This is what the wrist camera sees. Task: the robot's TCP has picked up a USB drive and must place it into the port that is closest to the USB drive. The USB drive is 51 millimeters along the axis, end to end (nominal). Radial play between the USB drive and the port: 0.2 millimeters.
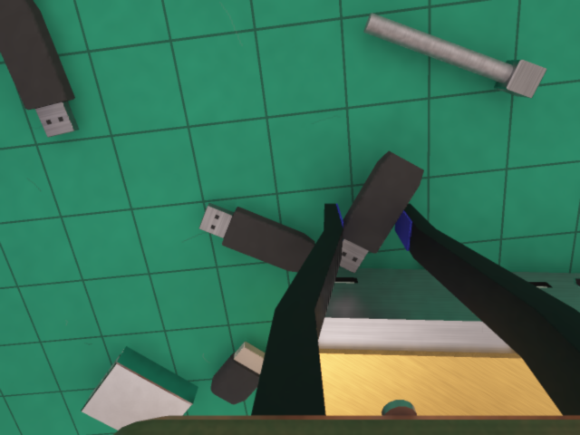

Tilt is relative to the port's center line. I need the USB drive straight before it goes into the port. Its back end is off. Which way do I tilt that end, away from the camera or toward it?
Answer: Toward the camera.
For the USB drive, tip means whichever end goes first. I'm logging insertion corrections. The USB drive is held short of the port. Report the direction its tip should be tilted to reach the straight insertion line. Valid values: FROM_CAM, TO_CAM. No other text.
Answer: FROM_CAM
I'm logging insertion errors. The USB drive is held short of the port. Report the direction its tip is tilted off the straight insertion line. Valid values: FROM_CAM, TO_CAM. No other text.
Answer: TO_CAM
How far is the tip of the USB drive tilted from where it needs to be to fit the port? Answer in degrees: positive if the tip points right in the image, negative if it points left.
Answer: -25.7°
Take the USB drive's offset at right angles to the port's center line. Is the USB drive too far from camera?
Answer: No
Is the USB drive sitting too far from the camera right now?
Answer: No
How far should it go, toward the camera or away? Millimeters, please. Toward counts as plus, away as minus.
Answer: -2.8 mm
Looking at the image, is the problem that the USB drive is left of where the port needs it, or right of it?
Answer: It's left of it.
